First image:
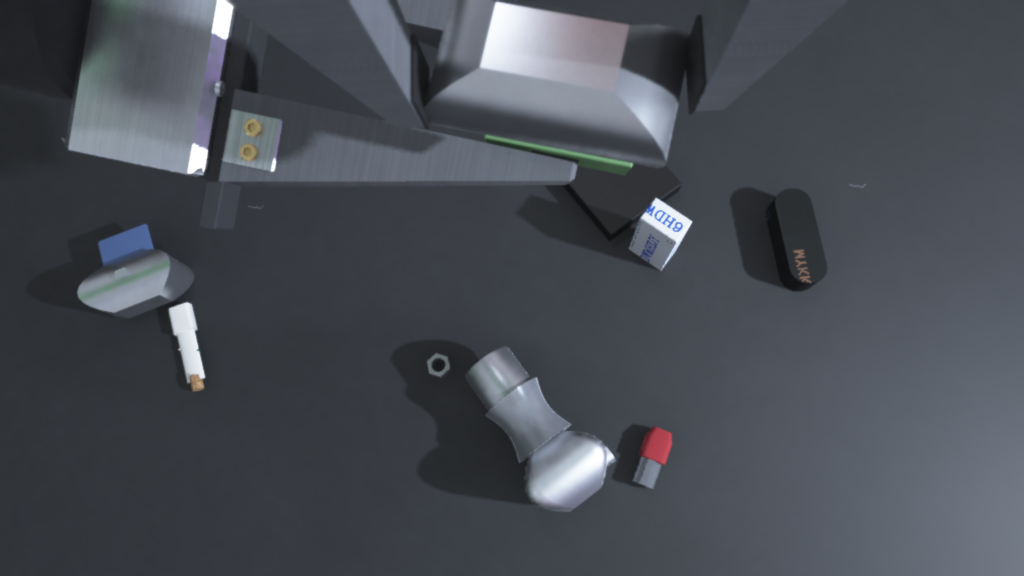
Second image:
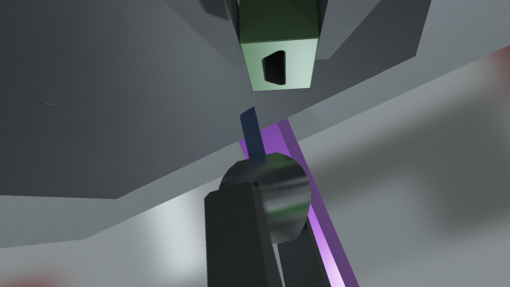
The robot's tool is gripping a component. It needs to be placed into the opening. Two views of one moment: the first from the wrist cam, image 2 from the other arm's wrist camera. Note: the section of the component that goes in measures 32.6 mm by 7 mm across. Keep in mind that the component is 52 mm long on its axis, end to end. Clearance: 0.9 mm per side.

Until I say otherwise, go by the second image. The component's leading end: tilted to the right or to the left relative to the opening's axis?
Left
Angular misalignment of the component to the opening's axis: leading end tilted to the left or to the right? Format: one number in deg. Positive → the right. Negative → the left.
-11
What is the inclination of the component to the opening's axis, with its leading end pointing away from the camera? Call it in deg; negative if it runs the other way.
+4
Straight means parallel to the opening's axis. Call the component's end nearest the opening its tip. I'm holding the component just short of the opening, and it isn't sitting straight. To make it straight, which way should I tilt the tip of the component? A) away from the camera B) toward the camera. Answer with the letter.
B
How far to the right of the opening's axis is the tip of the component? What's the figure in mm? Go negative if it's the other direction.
-11.7
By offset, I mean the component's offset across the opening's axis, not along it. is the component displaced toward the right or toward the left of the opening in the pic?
toward the left
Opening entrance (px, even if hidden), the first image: (567,114)
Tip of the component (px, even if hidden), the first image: (557,137)
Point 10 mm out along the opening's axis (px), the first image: (568,107)
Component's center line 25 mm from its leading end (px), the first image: (556,100)
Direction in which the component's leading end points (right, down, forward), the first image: [0.08, 0.15, 0.99]
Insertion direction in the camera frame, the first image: [0.06, -0.06, 1.00]
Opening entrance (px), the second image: (274,70)
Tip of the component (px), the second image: (250,121)
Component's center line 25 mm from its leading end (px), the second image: (262,176)
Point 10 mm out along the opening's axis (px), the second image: (275,90)
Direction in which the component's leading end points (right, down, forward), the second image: [-0.21, -0.93, 0.30]
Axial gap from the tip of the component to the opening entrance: 24.1 mm
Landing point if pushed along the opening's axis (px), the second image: (248,70)
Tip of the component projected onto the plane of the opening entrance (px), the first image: (557,149)
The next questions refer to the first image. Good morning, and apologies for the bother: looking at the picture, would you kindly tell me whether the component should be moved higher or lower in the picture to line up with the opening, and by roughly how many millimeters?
Higher, by 11.2 mm
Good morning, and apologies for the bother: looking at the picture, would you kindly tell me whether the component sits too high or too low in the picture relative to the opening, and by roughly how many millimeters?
Too low, by 11.2 mm
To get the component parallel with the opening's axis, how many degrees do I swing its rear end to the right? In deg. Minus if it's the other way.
+1
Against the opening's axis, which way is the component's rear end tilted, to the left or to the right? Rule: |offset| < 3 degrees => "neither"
neither
